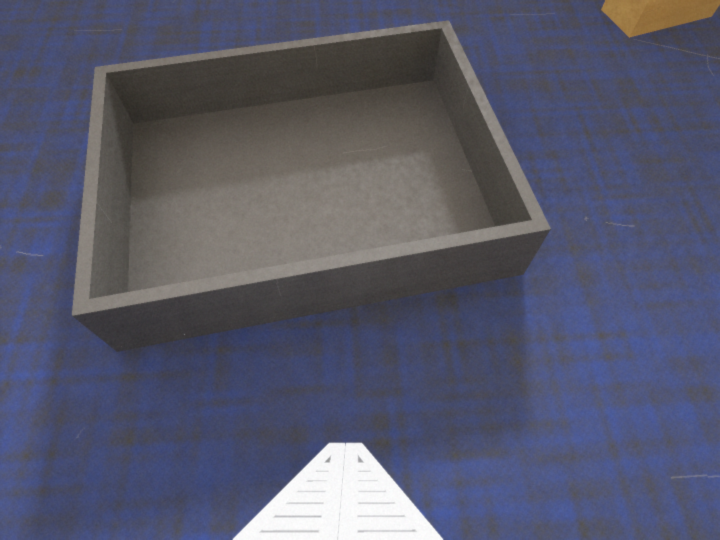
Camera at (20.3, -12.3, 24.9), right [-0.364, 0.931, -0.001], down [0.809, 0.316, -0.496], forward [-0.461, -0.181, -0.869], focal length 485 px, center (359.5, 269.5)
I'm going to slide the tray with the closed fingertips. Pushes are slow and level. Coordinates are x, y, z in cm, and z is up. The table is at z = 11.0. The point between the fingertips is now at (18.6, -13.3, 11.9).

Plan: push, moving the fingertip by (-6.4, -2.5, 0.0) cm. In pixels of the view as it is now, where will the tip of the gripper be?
(348, 233)

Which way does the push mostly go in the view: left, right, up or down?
up

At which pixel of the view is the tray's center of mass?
(303, 176)

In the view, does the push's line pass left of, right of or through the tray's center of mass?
Right of it

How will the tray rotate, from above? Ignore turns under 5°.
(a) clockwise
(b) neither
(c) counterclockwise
c

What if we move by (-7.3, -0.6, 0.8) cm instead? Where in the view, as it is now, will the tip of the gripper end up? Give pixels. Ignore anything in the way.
(417, 214)
